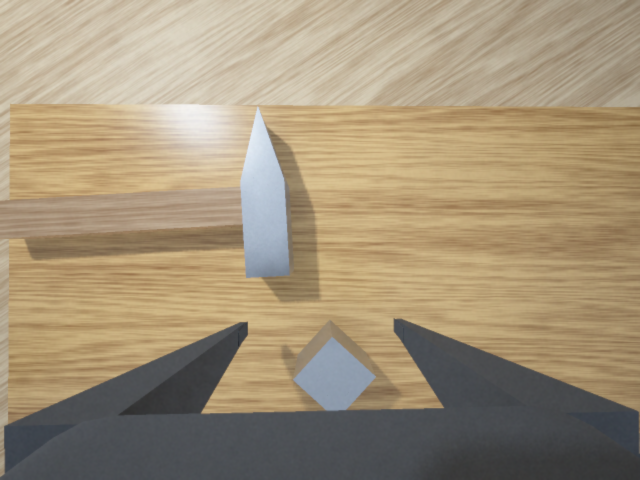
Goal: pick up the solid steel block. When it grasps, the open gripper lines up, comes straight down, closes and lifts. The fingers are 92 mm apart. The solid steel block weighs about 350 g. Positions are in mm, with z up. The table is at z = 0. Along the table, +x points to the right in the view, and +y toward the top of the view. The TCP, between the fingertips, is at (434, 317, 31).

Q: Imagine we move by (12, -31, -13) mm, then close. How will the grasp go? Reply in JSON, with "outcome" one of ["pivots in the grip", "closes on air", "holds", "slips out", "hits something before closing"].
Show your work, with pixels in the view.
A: Open fingertips: (271, 366) and (405, 363)
Their height above the table: 18 mm
Way in: clear.
The fingers overlap it by 16 mm from their tips.
Width at the pads: 50 mm
Once gripped, the pads press on it head-on.
Weight: about 350 g
Center of mass: (333, 364), 1 mm horizontally from the middle of where it's gripped
The pads can hold that.
Answer: {"outcome": "holds"}

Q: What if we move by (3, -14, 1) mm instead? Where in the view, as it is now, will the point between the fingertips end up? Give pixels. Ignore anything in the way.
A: (326, 348)

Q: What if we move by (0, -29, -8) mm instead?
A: (320, 365)

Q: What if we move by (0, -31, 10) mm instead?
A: (321, 385)

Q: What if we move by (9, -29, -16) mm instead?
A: (334, 360)
